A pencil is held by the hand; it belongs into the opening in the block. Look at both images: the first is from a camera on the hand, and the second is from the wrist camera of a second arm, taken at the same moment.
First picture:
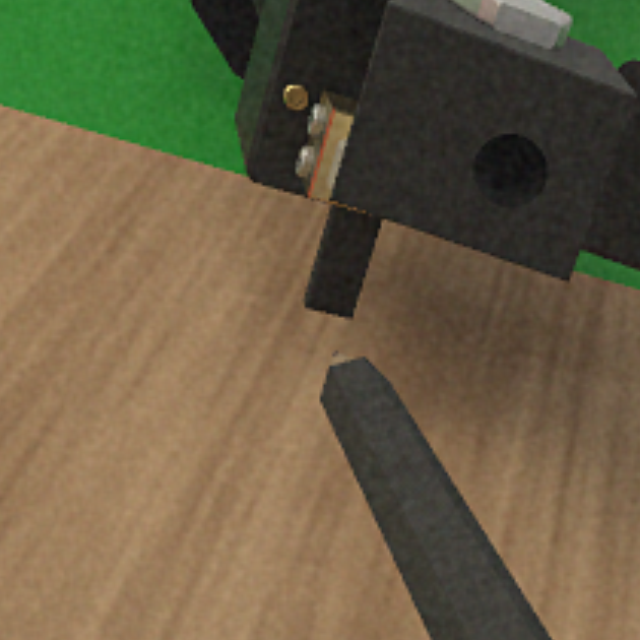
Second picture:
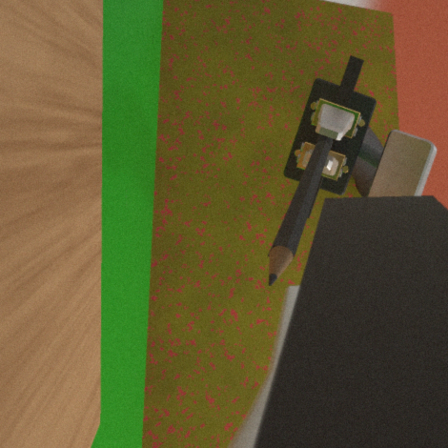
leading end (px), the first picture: [335, 355]
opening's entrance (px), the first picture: [510, 171]
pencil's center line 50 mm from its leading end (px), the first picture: [431, 531]
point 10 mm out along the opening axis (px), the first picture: [509, 185]
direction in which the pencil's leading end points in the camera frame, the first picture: [-0.37, -0.36, 0.86]
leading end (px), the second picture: [270, 284]
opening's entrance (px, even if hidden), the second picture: [373, 245]
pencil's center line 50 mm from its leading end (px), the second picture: [304, 195]
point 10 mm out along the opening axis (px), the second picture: [371, 232]
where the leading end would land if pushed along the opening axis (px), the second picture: [261, 303]
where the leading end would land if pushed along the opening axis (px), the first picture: [346, 331]
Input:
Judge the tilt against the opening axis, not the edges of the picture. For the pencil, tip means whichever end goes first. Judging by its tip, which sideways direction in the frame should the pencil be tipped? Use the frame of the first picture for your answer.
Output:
Right
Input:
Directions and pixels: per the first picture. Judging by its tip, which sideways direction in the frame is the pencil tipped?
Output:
Left
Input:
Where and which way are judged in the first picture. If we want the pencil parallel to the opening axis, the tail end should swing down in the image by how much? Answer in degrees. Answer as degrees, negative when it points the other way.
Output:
-1
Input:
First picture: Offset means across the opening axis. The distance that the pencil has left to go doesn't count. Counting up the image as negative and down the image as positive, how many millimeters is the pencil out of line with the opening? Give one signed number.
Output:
+20 mm
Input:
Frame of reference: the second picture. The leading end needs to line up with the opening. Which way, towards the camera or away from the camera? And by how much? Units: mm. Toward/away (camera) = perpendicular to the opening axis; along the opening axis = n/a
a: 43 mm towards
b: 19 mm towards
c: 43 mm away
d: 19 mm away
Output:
b
